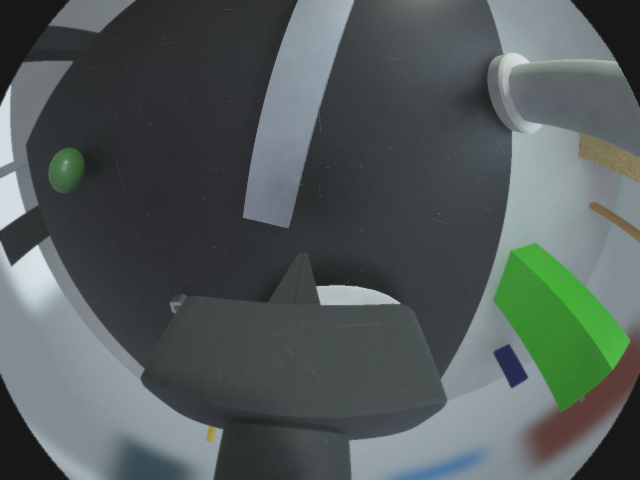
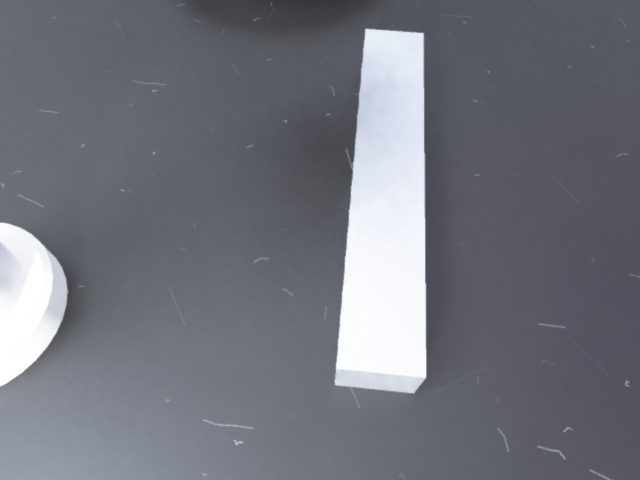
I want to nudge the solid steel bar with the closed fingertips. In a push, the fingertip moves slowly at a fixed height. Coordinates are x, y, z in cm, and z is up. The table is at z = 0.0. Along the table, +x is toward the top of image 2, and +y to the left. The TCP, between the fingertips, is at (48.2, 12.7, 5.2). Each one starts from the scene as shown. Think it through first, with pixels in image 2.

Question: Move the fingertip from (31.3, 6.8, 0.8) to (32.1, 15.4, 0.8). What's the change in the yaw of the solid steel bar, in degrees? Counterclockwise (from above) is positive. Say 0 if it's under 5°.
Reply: Center of mass: (385, 182)
Path: (454, 249) to (299, 236)
Looking along the push, its line passes 3.7 cm left of the center of mass.
Pushing on the left turns it clockwise.
Answer: -34

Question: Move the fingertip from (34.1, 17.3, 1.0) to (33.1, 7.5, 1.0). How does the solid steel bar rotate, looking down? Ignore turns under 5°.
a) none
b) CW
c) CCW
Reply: Center of mass: (385, 182)
Path: (265, 203) to (439, 218)
Looking along the push, its line passes 1.9 cm right of the center of mass.
Pushing on the right turns it counterclockwise.
Answer: c

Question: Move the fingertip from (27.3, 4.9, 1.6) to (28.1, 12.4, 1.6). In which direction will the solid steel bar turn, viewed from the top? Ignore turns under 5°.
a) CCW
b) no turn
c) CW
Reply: Center of mass: (385, 182)
Path: (509, 312) to (355, 297)
Looking along the push, its line passes 7.4 cm left of the center of mass.
Pushing on the left turns it clockwise.
Answer: c

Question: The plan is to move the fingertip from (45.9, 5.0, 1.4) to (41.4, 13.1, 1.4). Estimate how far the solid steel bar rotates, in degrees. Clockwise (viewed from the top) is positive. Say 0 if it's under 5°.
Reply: Center of mass: (385, 182)
Path: (453, 58) to (336, 105)
Looking along the push, its line passes 6.7 cm right of the center of mass.
Pushing on the right turns it counterclockwise.
Answer: -26

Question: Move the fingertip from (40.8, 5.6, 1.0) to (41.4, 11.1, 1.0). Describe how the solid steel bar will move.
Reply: Center of mass: (385, 182)
Path: (454, 118) to (368, 111)
Looking along the push, its line passes 6.0 cm right of the center of mass.
Pushing on the right turns it counterclockwise.
Answer: It slides, and turns counterclockwise by about 15° (seen from above).

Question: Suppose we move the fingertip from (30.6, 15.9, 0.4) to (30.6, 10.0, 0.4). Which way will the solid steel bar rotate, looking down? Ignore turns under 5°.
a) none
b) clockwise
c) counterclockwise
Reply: Center of mass: (385, 182)
Path: (288, 263) to (396, 263)
Looking along the push, its line passes 4.7 cm right of the center of mass.
Pushing on the right turns it counterclockwise.
Answer: c

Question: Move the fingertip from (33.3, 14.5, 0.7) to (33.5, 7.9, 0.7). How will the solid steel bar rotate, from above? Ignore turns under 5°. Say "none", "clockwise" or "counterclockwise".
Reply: Center of mass: (385, 182)
Path: (314, 218) to (429, 215)
Looking along the push, its line passes 1.9 cm right of the center of mass.
Pushing on the right turns it counterclockwise.
Answer: counterclockwise
